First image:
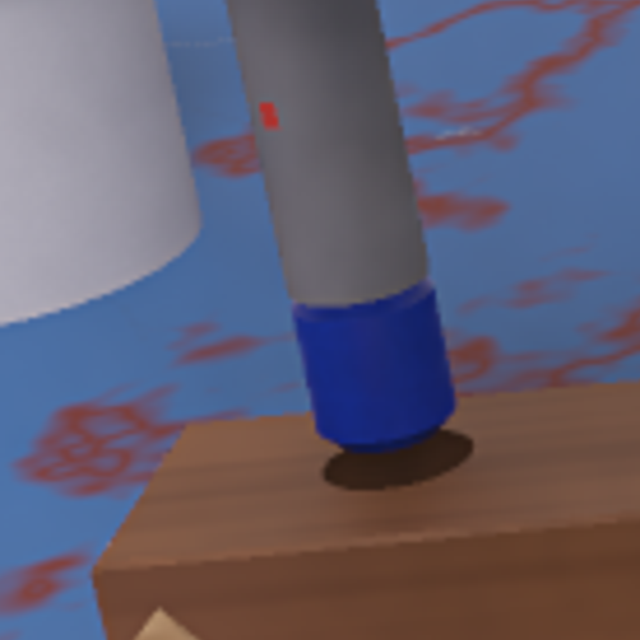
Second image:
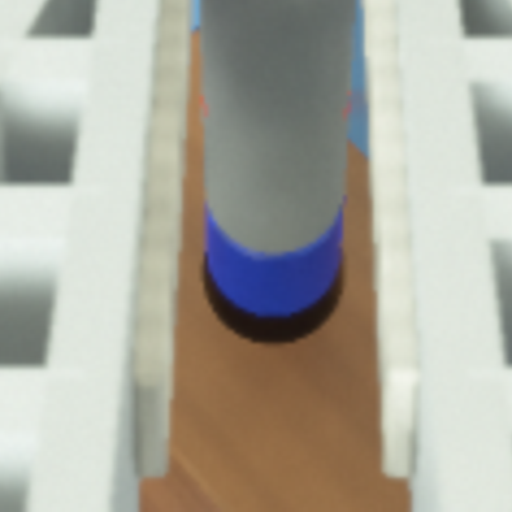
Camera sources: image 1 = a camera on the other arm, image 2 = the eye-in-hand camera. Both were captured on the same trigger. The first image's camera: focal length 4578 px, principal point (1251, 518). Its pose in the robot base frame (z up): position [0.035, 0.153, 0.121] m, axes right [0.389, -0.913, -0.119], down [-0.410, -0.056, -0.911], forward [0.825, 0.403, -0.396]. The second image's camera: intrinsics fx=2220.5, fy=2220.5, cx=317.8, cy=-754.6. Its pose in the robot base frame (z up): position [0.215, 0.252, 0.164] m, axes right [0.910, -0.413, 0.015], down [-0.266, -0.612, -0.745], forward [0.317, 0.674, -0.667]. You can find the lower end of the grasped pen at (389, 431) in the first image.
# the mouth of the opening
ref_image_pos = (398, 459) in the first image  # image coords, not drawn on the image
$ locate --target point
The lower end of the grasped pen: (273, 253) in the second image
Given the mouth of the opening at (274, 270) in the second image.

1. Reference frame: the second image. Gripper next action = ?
It's lined up and straight, so slide it straight in.
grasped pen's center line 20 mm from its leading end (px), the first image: (323, 106)
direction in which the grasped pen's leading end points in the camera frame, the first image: [0.12, 0.91, 0.39]
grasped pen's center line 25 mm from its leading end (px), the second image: (276, 51)
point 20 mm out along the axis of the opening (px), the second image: (274, 115)
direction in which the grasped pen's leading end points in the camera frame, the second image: [-0.02, 0.74, 0.67]
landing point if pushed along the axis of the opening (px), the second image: (273, 266)
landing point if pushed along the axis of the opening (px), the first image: (395, 458)
